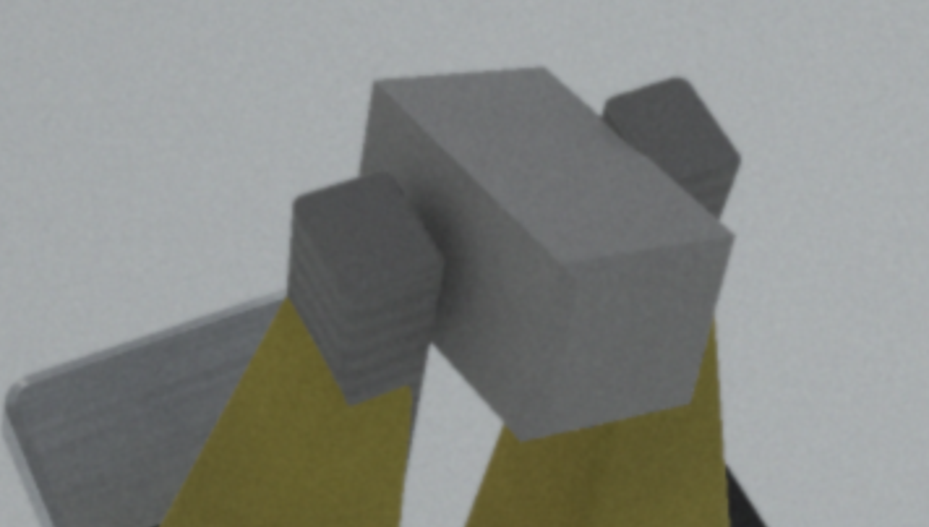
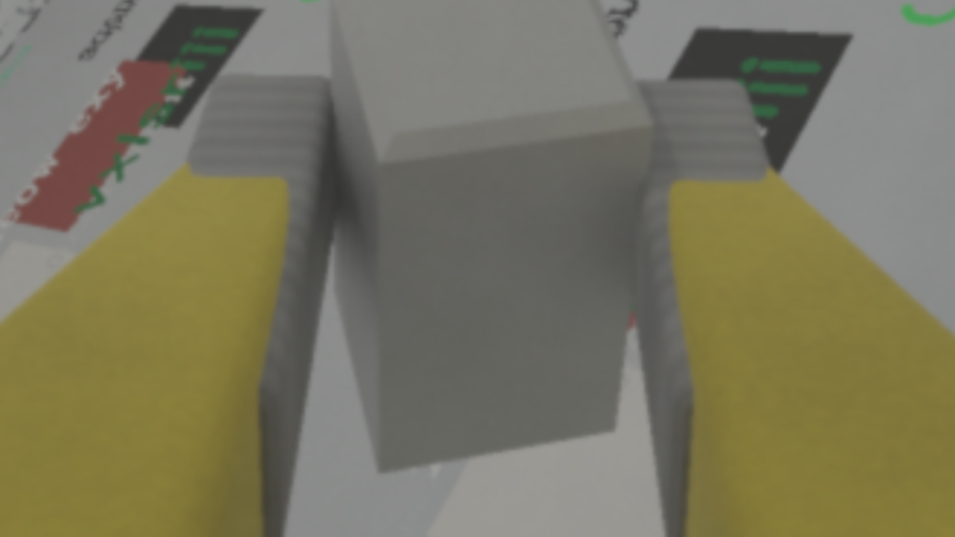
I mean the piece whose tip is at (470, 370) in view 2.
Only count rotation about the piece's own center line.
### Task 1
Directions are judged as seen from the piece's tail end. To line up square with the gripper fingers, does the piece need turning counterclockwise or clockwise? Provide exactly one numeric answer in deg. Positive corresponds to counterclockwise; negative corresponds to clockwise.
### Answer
-14
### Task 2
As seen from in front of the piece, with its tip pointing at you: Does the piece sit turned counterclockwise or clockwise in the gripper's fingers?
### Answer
clockwise
